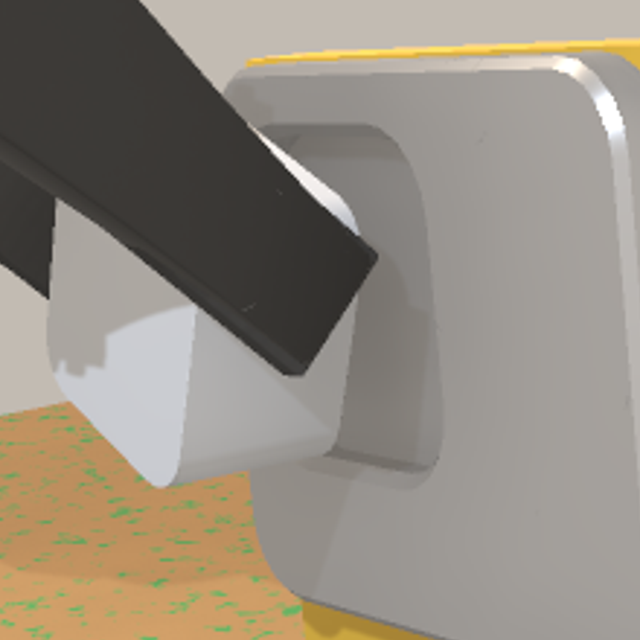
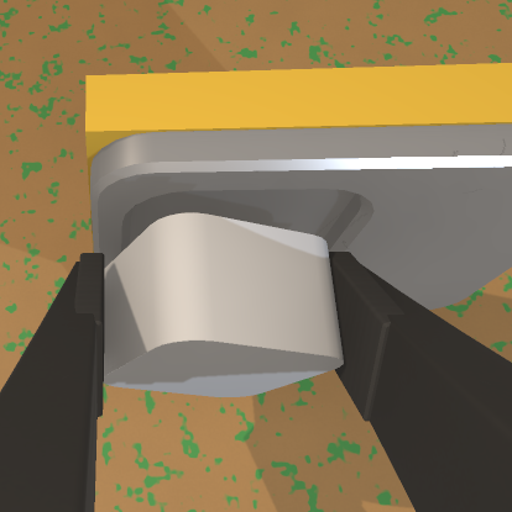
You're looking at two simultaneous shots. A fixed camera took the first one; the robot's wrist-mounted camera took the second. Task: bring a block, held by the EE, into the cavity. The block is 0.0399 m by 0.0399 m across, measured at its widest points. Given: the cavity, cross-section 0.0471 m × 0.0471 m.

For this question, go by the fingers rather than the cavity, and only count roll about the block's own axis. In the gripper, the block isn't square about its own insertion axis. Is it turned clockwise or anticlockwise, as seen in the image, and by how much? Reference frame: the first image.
clockwise, 23°

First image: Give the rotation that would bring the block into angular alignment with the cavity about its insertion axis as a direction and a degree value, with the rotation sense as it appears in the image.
anticlockwise 23 deg

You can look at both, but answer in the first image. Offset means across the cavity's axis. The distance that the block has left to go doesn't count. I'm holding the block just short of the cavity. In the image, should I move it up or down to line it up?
down

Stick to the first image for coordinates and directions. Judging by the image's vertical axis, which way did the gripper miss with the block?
Up

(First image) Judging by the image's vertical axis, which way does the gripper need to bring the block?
Down

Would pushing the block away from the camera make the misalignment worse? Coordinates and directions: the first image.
Yes
